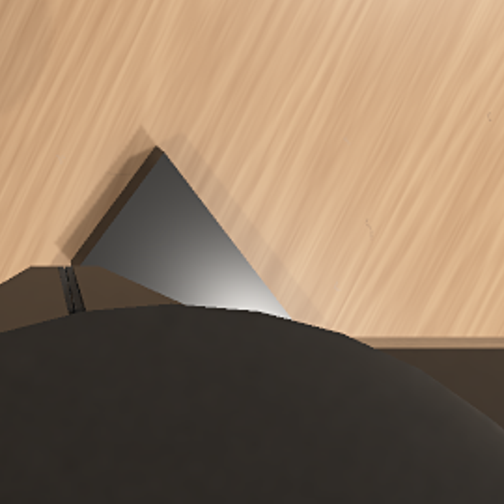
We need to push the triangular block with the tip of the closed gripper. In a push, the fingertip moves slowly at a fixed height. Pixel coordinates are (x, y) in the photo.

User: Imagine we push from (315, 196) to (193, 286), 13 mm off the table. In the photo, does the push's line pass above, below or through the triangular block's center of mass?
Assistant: Below it

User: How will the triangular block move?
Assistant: It slides, and turns clockwise by about 30° (seen from above).
